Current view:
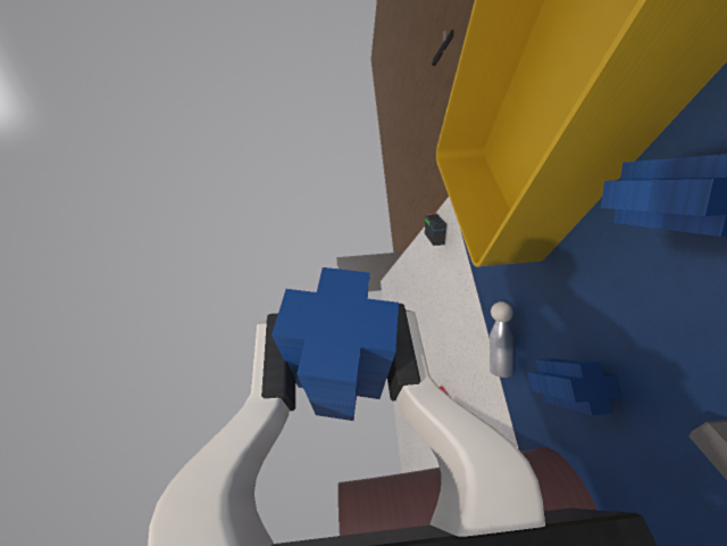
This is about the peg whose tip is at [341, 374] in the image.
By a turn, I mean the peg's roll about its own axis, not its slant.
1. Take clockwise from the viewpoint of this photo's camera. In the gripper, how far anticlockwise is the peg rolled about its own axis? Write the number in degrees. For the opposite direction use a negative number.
-13

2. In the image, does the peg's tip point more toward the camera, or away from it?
away
